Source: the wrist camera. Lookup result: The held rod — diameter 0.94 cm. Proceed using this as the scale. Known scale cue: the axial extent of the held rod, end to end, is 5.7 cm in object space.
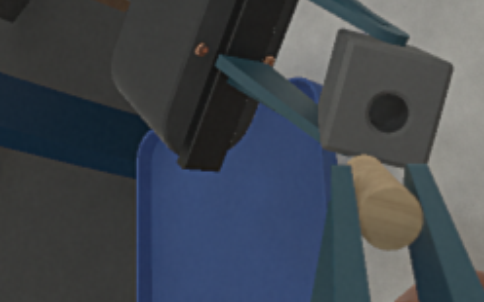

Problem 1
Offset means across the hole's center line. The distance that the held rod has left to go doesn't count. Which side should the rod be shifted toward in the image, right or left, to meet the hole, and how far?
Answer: Right, 8.2 mm
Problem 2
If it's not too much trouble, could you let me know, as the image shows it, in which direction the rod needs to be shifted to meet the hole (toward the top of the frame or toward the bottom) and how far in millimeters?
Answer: Toward the top of the frame, 9.8 mm
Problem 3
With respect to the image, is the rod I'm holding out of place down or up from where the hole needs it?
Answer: down
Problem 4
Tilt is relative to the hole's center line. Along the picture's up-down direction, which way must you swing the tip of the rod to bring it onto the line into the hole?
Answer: Upward
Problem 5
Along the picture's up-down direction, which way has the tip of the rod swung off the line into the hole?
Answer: Downward
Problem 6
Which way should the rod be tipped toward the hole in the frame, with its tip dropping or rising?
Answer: rising
